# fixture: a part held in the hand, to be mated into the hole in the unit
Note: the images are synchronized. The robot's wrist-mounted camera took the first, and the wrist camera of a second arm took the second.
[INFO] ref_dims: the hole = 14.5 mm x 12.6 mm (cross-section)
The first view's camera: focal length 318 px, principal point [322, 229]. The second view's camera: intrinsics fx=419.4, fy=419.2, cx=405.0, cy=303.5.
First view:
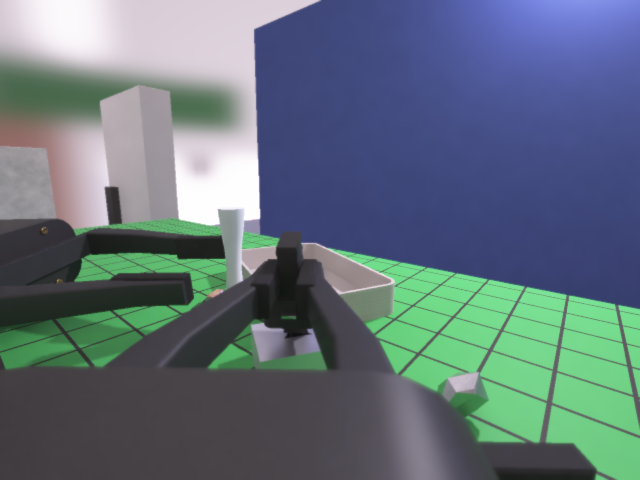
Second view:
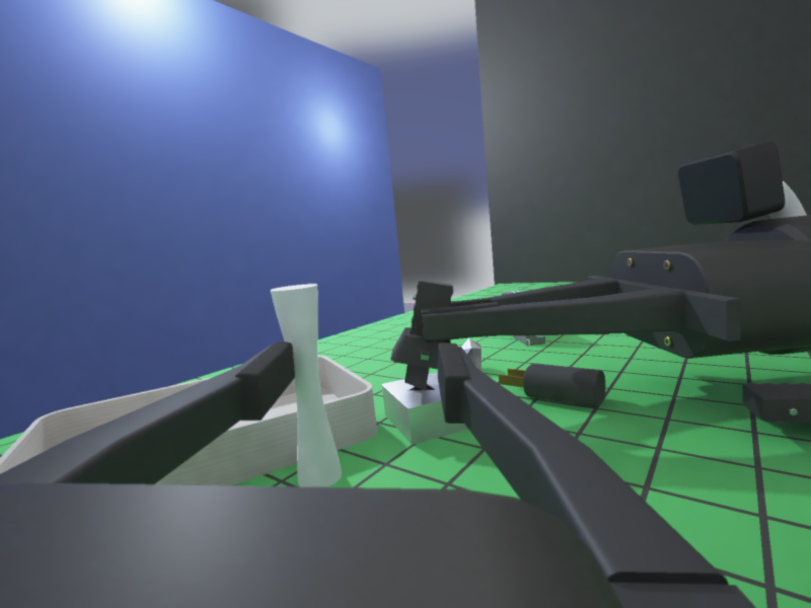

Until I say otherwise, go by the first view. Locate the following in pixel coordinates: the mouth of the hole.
[296, 332]

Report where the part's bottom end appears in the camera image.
[296, 328]

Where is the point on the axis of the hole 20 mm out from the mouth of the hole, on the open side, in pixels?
[296, 300]

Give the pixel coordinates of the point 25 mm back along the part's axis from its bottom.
[293, 293]

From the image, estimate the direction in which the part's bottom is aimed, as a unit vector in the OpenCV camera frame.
[0.03, 0.91, 0.42]

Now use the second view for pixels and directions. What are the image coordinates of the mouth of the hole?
[422, 387]

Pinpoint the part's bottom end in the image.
[418, 385]

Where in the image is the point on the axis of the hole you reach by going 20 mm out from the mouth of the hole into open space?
[418, 353]

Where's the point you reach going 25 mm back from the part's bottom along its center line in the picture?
[425, 342]

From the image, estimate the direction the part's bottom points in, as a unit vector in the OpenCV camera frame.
[-0.16, 0.97, 0.17]

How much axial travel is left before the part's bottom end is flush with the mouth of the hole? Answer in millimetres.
1.5 mm

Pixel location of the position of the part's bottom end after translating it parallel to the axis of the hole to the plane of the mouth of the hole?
[418, 387]

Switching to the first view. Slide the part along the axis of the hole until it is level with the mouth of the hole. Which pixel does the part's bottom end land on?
[296, 330]

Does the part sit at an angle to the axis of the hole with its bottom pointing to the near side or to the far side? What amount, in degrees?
14 degrees to the far side

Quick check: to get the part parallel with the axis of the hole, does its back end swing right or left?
Right

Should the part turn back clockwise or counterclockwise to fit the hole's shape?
counterclockwise

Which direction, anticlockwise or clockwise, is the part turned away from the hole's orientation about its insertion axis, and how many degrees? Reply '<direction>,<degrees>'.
clockwise,23

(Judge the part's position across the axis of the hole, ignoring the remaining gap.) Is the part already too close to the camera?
No

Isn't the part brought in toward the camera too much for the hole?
No

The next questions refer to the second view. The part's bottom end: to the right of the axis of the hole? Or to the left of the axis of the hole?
Left

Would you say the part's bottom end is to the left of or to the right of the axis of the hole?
Left

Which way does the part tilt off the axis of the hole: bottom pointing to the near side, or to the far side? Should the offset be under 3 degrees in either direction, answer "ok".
ok
